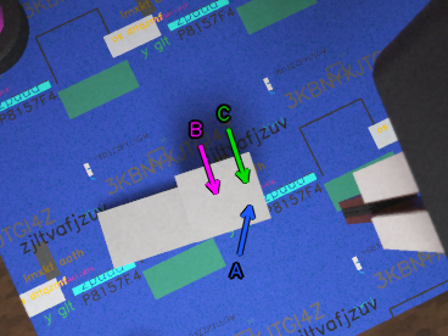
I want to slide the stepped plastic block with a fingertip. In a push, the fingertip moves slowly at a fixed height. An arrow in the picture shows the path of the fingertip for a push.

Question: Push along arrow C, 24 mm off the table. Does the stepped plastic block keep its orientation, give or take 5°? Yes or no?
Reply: No
